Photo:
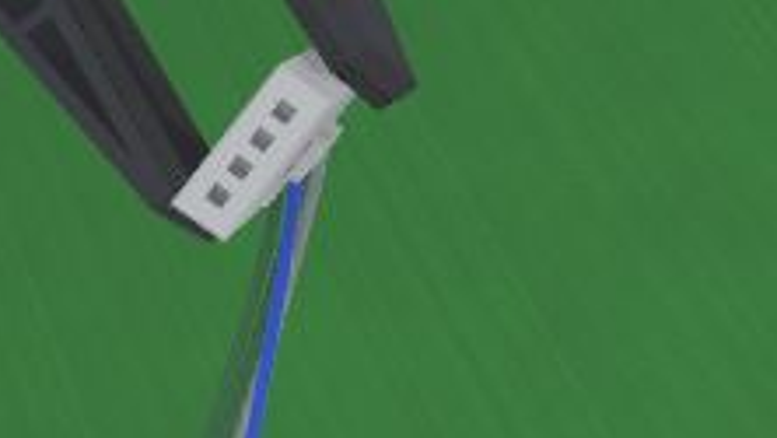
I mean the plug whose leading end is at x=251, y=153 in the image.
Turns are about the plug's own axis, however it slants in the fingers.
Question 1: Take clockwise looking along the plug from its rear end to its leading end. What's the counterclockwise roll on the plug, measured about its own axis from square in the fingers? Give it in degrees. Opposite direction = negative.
-15
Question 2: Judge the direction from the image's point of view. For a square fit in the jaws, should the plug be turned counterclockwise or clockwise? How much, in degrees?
Clockwise, 15°
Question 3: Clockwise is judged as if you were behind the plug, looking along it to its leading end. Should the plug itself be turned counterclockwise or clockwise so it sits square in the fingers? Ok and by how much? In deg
Counterclockwise, 15°
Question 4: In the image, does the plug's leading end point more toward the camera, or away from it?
Toward
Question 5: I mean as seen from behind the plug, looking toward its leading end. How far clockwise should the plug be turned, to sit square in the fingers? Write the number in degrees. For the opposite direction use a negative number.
-15
